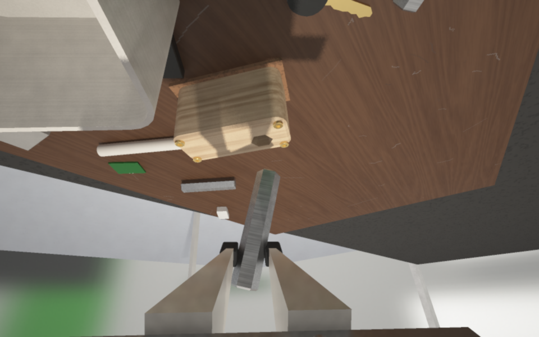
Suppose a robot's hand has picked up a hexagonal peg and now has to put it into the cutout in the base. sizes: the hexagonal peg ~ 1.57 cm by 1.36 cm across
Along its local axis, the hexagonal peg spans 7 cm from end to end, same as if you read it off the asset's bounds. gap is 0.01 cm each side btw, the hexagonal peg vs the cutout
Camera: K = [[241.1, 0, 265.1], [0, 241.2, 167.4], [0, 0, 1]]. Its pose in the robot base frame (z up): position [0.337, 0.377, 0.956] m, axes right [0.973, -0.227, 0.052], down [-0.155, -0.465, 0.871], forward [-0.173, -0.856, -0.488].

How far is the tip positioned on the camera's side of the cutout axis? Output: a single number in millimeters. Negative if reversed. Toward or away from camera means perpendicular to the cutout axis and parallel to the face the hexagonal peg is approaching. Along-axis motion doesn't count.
-0.3

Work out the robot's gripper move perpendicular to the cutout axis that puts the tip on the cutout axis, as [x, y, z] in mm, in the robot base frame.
[-3.2, 0.9, 0.1]

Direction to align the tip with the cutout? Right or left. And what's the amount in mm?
Left, 3.3 mm

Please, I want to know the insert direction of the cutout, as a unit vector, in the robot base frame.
[0.00, 0.07, -1.00]

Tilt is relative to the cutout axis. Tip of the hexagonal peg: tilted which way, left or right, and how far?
16° to the right

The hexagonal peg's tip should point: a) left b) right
a

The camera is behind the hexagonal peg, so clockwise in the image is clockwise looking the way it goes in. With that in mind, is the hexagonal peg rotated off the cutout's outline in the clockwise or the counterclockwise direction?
It's rotated off in the clockwise direction.

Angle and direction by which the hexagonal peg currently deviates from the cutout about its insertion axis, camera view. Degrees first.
16° clockwise

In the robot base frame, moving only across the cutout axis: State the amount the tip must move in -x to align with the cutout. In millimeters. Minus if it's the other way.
3.2

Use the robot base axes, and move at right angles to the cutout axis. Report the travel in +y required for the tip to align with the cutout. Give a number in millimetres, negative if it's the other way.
0.9
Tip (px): (269,172)
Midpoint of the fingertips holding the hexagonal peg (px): (251,248)
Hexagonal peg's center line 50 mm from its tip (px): (252,250)
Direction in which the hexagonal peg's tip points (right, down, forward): [0.20, -0.89, 0.40]
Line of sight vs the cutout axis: 58 deg
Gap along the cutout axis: 25.0 mm
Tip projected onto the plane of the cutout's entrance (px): (266,140)
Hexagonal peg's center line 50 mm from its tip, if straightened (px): (275,252)
